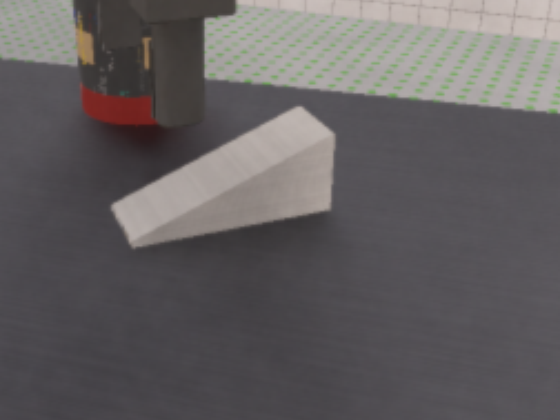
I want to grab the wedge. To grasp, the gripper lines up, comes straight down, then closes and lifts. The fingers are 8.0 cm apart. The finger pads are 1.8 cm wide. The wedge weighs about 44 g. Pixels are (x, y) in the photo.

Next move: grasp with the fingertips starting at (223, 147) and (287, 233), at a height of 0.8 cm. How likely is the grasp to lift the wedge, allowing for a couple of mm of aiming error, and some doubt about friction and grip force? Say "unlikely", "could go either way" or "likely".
likely
